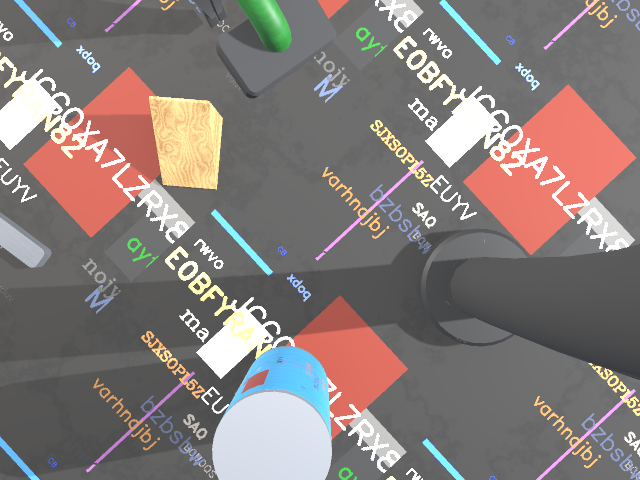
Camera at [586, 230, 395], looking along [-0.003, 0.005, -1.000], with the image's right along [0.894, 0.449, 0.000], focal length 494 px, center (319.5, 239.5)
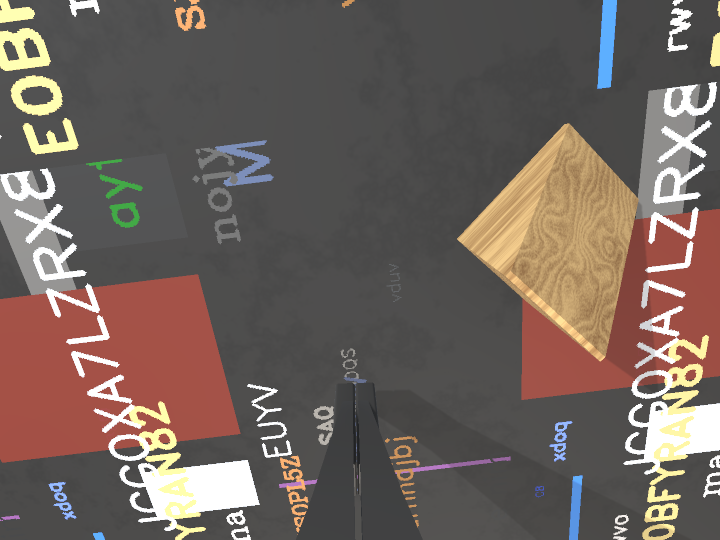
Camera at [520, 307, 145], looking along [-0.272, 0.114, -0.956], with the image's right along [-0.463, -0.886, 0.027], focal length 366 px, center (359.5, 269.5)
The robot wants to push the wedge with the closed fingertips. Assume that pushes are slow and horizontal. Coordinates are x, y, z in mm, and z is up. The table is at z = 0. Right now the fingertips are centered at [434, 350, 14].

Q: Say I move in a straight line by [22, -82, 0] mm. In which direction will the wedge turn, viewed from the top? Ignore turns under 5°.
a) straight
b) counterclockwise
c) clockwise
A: a
